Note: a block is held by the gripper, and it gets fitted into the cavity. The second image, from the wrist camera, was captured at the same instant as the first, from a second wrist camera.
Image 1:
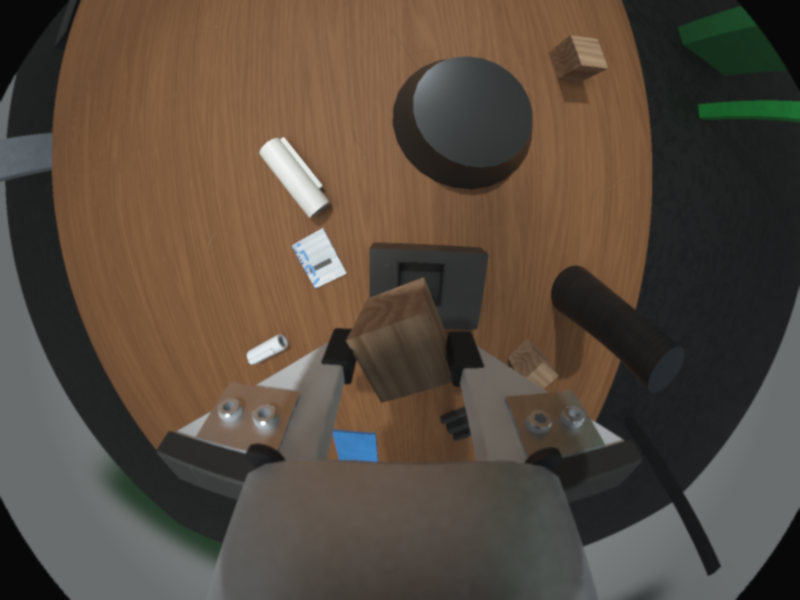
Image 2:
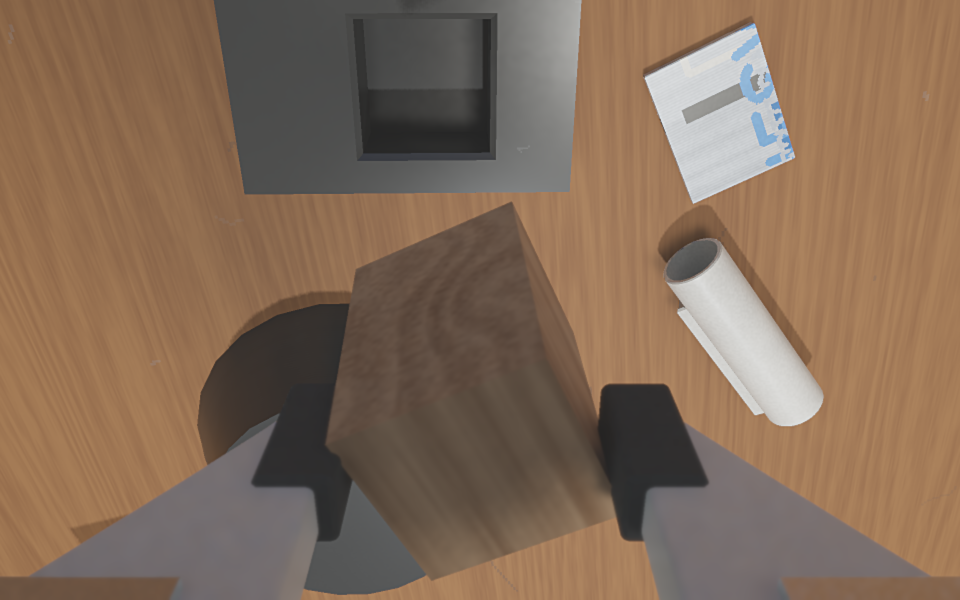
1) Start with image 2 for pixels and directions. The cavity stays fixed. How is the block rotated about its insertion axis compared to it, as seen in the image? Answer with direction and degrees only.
counterclockwise 24 degrees
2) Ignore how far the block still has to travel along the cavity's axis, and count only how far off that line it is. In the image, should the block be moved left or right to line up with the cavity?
Left
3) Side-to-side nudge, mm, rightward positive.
-8.6 mm
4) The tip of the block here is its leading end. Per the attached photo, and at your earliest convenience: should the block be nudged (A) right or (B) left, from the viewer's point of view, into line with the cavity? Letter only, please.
B
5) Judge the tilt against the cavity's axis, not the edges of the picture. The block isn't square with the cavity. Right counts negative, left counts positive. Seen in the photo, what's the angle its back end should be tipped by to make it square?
2°
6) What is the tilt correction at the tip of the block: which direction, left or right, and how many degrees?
Right, 2°
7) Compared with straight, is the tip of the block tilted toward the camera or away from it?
The tip is tilted 3° toward the camera.
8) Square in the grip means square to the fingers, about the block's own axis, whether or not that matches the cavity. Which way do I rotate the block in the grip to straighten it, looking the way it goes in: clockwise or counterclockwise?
clockwise
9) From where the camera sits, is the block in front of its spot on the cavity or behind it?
behind
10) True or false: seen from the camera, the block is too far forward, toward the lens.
False
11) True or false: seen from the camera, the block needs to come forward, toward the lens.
True
